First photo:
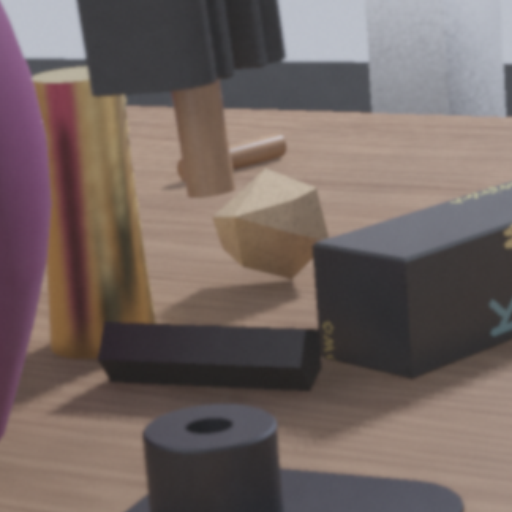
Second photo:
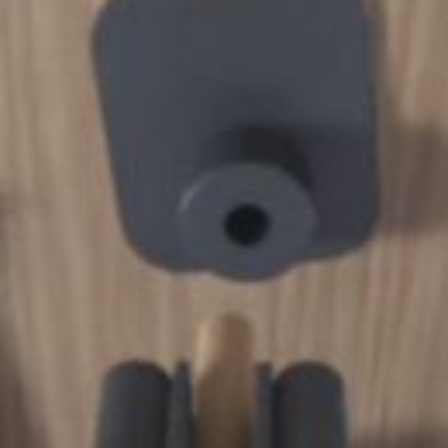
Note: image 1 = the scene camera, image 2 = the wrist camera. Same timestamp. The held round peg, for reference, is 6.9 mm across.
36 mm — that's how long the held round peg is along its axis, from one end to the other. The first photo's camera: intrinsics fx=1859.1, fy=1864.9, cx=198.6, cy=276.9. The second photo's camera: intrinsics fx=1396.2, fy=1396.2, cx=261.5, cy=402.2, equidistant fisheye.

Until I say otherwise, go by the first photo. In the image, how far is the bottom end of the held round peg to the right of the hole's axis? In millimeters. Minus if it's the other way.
3.3

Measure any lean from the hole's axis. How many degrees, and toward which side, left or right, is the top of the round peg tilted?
4 degrees, left

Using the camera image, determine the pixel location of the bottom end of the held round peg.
(211, 192)

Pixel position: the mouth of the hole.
(209, 425)

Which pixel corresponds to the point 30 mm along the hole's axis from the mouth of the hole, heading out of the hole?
(191, 226)

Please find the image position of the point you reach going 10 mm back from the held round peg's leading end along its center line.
(200, 122)

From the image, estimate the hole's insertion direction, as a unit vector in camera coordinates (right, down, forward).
[0.09, 0.96, 0.26]

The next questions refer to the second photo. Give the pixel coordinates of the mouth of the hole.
(247, 225)

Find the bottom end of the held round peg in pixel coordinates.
(227, 335)

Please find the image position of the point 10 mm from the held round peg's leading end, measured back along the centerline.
(225, 386)

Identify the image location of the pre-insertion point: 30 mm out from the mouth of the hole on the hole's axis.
(244, 334)

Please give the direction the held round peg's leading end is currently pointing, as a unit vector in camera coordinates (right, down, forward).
[0.01, -0.63, 0.78]

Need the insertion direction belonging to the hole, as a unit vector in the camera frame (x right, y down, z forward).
[0.00, -0.57, 0.82]

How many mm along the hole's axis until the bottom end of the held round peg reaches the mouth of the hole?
34.5 mm

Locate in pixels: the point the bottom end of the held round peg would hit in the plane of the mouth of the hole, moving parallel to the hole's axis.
(233, 209)

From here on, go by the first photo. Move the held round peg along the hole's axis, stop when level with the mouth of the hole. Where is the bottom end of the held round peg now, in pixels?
(231, 423)

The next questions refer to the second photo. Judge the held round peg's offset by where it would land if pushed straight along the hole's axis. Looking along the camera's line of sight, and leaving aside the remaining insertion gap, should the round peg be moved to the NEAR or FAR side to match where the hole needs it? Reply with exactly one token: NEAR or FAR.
FAR
